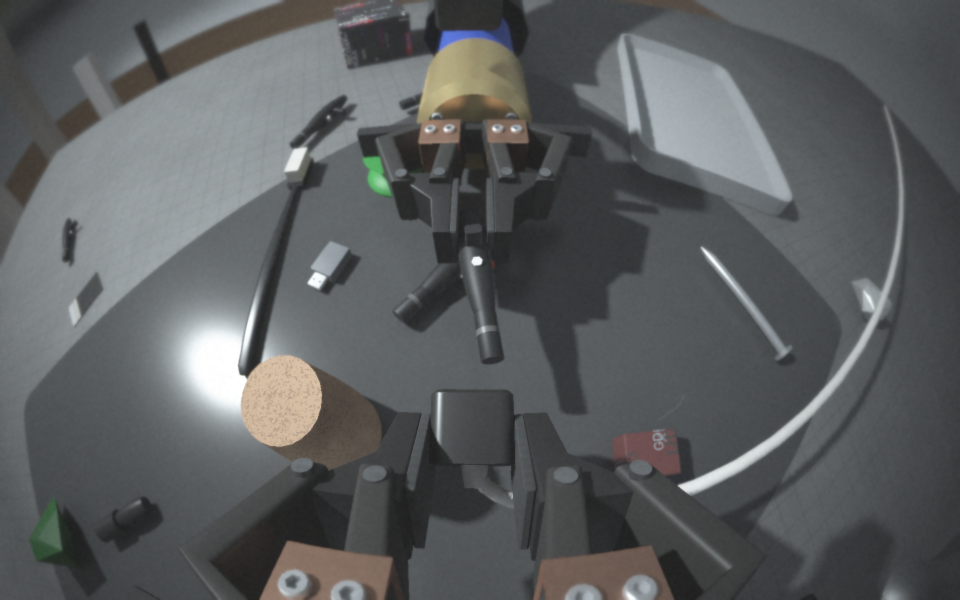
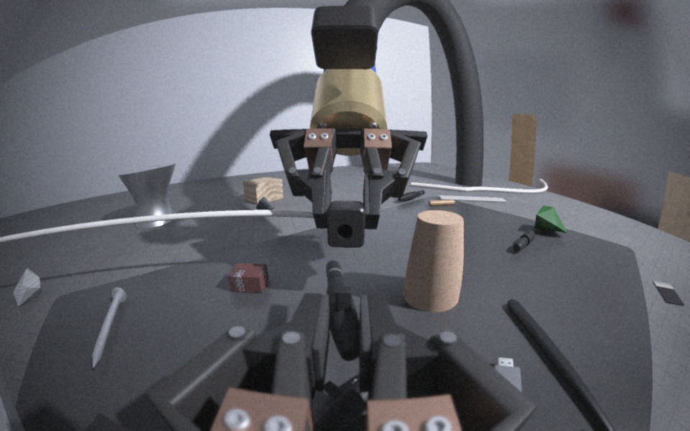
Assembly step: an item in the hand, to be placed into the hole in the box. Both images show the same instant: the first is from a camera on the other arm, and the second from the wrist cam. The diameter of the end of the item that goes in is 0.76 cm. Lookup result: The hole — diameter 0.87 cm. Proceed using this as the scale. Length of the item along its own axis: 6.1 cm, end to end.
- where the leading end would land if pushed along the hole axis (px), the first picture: (493, 408)
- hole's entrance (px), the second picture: (344, 231)
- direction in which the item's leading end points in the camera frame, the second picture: [-0.12, -0.28, 0.95]
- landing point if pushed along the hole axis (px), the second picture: (334, 254)
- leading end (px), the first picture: (492, 360)

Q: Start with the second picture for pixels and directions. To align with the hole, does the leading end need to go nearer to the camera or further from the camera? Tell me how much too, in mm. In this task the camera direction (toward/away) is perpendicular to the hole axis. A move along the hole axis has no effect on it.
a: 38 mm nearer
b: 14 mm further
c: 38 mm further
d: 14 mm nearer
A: d

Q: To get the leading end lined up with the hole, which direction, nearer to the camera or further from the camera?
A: nearer
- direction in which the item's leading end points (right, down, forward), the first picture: [0.15, 0.88, -0.46]

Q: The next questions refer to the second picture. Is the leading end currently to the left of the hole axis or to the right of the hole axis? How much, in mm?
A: 4 mm left
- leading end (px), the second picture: (333, 266)
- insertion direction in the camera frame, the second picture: [0.03, -0.27, 0.96]
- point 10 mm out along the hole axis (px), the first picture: (475, 364)
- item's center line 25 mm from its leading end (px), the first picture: (481, 292)
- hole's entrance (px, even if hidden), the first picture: (474, 399)
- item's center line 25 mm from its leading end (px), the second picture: (338, 293)
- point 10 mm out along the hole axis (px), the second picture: (344, 238)
